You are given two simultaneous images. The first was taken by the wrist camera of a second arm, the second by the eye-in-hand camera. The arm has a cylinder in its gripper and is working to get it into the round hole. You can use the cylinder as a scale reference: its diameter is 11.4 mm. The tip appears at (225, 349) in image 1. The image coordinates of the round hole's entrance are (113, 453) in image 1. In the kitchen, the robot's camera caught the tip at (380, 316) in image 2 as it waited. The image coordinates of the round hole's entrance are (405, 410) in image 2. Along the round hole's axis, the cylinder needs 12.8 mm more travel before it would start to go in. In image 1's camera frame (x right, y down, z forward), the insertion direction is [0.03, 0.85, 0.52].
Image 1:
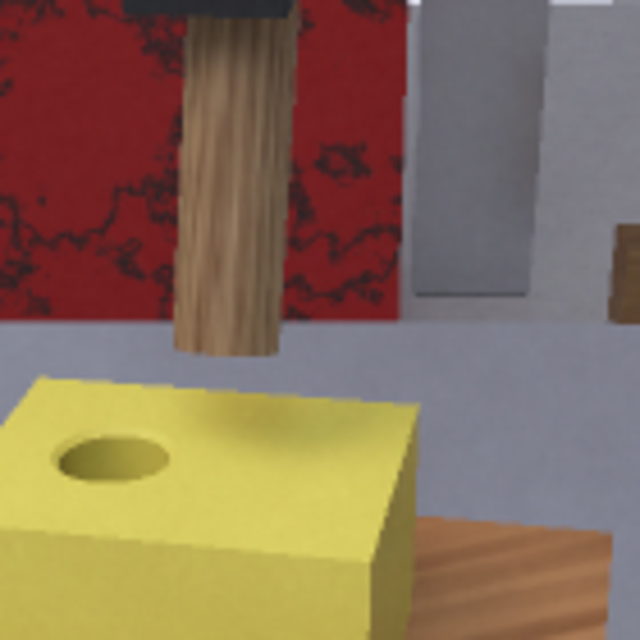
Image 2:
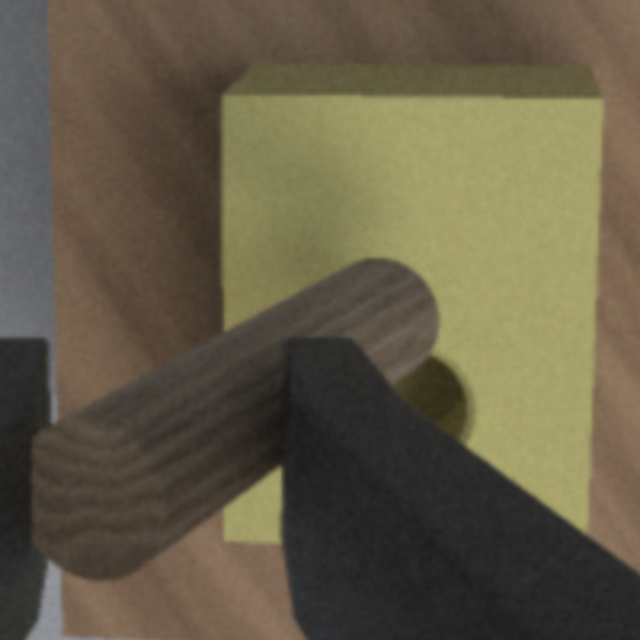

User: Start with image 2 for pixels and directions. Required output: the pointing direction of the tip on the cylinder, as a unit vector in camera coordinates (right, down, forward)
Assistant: [0.43, -0.18, 0.89]
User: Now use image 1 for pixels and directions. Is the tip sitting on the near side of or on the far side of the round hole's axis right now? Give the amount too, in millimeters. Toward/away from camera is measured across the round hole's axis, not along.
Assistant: Near side, 1.7 mm
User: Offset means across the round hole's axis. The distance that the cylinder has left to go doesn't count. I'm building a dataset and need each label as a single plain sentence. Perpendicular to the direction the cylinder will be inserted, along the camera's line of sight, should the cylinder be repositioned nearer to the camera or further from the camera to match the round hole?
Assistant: It should be repositioned further from the camera.
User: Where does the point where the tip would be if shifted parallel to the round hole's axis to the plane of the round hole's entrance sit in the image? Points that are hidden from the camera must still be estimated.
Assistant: (228, 455)
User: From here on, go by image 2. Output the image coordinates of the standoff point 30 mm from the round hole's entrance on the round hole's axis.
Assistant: (388, 509)
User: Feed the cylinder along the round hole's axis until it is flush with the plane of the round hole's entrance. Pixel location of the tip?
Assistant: (388, 286)
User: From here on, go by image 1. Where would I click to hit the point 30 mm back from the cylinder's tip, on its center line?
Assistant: (240, 56)
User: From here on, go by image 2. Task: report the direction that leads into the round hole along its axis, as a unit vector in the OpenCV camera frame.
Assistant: [0.16, -0.21, 0.96]
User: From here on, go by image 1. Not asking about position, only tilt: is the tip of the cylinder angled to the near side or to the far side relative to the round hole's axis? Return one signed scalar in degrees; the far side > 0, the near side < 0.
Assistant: -15.0
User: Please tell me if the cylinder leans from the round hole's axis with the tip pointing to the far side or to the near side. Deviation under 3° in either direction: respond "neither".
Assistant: Near side
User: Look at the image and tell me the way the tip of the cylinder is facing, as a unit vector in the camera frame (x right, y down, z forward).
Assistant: [-0.05, 0.96, 0.28]
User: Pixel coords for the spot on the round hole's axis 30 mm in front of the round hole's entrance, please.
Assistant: (96, 192)
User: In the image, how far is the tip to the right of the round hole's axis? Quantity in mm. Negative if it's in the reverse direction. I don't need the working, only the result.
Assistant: +12.8
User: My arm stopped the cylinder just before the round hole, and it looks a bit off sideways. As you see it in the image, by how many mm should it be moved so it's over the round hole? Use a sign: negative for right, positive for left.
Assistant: +12.8 mm
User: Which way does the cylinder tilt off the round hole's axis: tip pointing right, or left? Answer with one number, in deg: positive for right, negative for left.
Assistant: -5.0
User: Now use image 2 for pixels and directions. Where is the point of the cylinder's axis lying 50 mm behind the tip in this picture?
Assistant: (147, 464)
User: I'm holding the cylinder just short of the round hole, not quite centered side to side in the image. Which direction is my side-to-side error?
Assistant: Leftward.
